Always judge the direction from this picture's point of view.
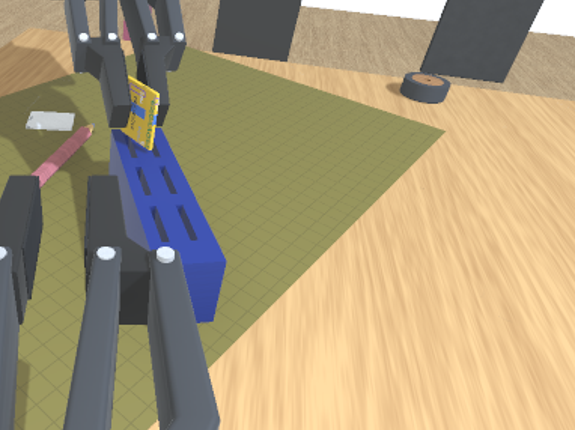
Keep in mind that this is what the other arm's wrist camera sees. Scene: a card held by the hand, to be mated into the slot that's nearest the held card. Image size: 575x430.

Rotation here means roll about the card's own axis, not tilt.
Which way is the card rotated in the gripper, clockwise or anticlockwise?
Anticlockwise
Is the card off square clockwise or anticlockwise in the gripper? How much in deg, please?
28° anticlockwise
